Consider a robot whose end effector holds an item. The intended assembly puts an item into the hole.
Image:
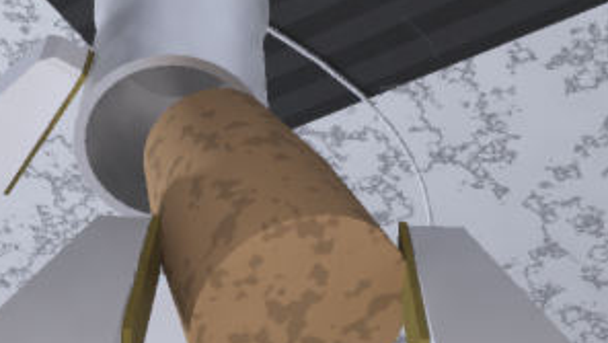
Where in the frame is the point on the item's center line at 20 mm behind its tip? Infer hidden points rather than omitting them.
x=253, y=227
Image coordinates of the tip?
x=211, y=150
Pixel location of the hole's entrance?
x=171, y=143
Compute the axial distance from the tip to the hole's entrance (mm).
5.1 mm
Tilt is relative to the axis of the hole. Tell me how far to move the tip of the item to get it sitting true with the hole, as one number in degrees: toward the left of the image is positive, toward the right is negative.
-15.9°
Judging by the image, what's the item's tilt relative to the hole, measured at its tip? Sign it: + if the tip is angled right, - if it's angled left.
-15.9°
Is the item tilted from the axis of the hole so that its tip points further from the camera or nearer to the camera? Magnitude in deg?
further, 1.0°
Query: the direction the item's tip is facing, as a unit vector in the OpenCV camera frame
[-0.28, -0.36, 0.89]
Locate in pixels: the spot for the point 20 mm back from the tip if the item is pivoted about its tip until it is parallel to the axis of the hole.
x=210, y=231
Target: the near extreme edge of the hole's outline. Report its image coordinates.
x=174, y=65
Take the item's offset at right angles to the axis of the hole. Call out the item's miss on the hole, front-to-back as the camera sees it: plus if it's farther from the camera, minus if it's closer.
-2.0 mm
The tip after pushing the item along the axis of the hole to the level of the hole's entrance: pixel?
x=211, y=133
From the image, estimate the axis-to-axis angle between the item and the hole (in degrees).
15.9°
